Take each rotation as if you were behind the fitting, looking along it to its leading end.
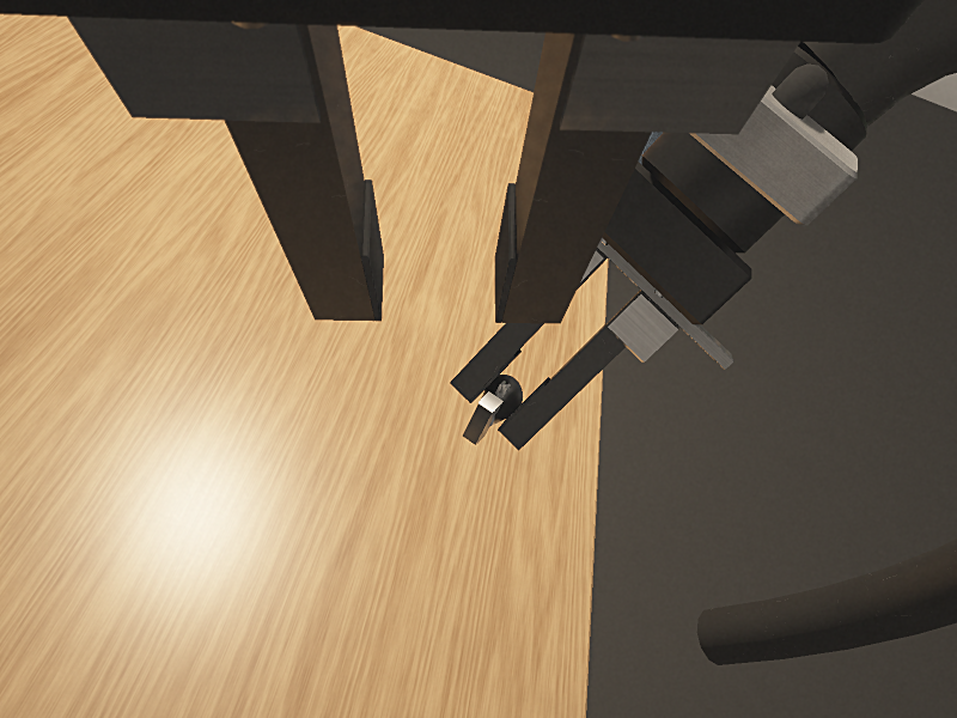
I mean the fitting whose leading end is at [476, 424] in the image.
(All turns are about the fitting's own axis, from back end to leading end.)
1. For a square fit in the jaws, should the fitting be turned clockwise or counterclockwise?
counterclockwise
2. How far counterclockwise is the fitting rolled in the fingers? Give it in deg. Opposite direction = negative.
-13
